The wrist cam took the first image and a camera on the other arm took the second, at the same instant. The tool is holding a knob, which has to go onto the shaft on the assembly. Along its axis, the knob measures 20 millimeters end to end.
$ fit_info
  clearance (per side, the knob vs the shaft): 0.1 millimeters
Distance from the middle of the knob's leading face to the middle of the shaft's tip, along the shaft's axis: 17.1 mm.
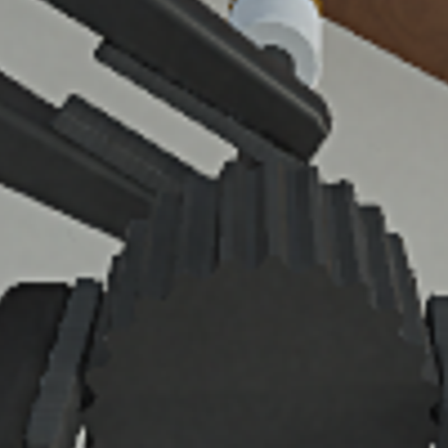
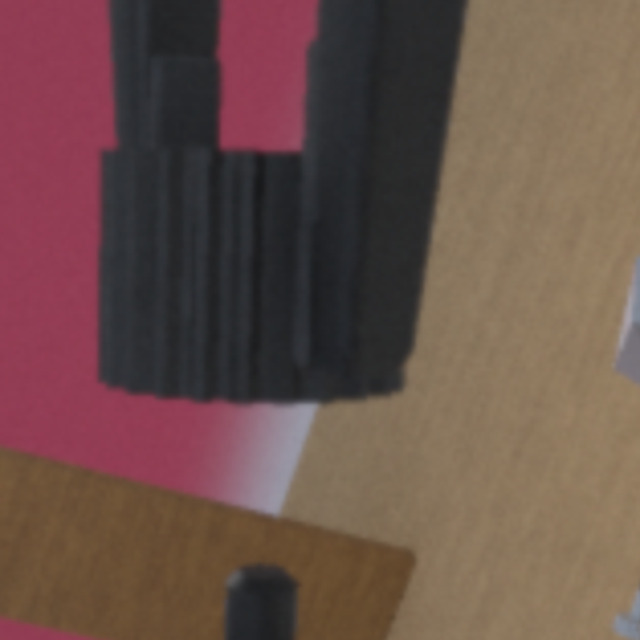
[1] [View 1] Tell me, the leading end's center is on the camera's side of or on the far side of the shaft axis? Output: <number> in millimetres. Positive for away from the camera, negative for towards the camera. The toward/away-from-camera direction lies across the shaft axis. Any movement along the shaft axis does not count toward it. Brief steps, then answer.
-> View 1: leading end at [261, 304], shaft at [259, 240]
View 2: leading end at [251, 381], shaft at [262, 570]
Let g be the gap along the axis, d the offset away from view 1's camera, and s the offset to the right in view 1
s ≈ 0.5 mm
In view 1 it looks 5.4 mm out along the axis: 0.41 g + 0.91 d = 5.4
In view 2 it looks 16.2 mm out along the axis: 0.96 g + 0.14 d + 0.26 s = 16.2
Solving: g = 17.0 mm, d = -1.7 mm
So: -1.7
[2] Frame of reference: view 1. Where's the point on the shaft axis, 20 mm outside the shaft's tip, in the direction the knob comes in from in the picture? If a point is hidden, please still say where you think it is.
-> [252, 338]
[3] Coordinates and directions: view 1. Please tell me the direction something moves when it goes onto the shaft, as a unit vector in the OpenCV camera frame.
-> [-0.02, -0.20, 0.98]
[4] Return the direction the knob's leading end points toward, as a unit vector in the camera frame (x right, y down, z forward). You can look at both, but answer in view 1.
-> [-0.05, -0.20, 0.98]
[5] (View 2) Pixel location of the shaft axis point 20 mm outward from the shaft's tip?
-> [272, 349]
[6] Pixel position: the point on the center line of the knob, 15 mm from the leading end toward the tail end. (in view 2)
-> [255, 210]
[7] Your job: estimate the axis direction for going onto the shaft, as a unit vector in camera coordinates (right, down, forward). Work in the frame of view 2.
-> [-0.04, 0.99, 0.12]
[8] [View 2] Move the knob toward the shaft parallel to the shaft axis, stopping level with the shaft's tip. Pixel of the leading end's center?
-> [243, 570]
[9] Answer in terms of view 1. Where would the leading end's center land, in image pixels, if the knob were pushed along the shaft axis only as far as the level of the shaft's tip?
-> [265, 224]
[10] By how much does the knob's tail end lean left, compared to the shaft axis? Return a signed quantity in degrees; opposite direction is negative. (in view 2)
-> 1
